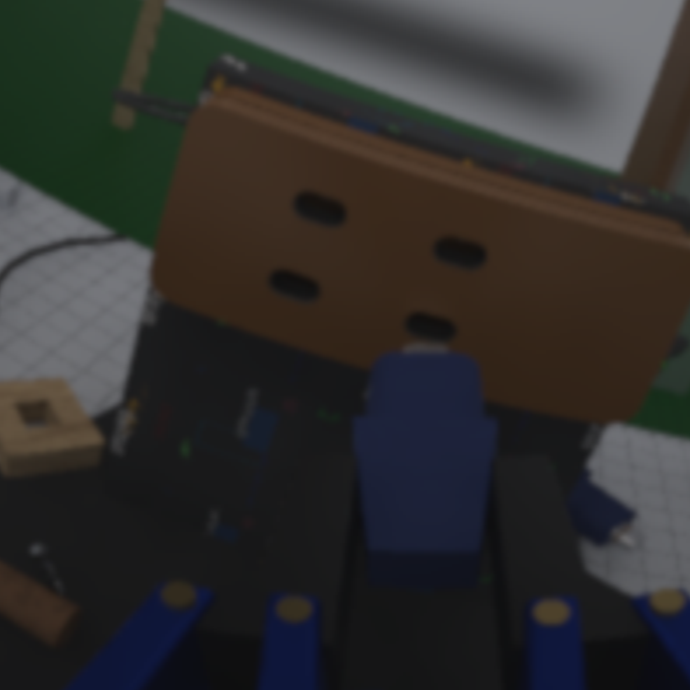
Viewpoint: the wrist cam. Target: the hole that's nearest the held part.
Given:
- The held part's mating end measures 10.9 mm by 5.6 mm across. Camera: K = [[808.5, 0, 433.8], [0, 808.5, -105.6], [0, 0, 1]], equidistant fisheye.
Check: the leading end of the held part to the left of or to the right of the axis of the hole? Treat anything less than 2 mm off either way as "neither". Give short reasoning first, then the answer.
Leading end at [425, 353], hole at [430, 328]
Gap along the axis ≈ 7.2 mm
Pushed straight in, it lands at [425, 338]
Its miss has a component of 4.5 px to the left
Scale that way ≈ 4.28 px/mm
Offset = 4.5 / 4.28 = 1.1 mm
=> neither

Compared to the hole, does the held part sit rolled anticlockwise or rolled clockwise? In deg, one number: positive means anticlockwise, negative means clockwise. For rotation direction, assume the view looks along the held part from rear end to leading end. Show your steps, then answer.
Across its leading end, its midline runs from [403, 353] to [448, 353]
Matched to the hole, that would run from [404, 347] to [447, 359]
So it's rolled about 18° anticlockwise
=> 18

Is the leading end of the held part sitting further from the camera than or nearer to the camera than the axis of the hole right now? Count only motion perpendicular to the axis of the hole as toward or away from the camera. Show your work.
Leading end at [425, 353], hole at [430, 328]
Gap along the axis ≈ 7.2 mm
Pushed straight in, it lands at [425, 338]
Its miss has a component of 10.0 px further from the camera
Scale that way ≈ 3.51 px/mm
Offset = 10.0 / 3.51 = 2.8 mm
=> further
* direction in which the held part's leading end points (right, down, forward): [0.00, 0.01, 1.00]
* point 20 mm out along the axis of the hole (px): [430, 373]
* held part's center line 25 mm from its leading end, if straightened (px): [425, 415]
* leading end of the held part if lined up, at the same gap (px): [430, 343]
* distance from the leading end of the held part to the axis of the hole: 3.0 mm
